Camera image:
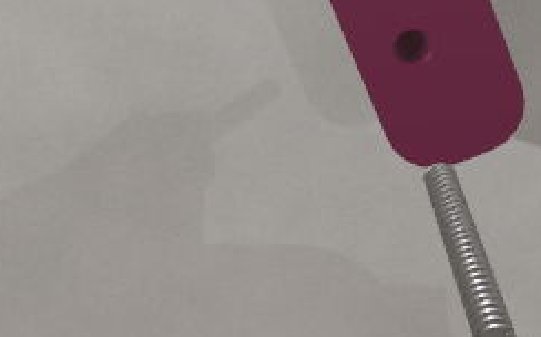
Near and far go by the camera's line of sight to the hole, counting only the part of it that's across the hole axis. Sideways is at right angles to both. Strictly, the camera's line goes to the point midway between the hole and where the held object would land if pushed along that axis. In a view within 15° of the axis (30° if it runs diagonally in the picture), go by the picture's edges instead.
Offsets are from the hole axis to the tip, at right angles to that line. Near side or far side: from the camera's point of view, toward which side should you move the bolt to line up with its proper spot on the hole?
Near side
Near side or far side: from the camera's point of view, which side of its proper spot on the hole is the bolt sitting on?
Far side
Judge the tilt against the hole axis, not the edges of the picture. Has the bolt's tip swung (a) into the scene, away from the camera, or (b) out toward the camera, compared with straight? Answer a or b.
b
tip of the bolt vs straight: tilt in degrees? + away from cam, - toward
-7°
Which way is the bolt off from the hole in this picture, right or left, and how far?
Left, 3.8 mm
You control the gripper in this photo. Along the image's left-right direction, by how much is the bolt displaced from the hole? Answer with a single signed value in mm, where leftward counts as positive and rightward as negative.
+3.8 mm
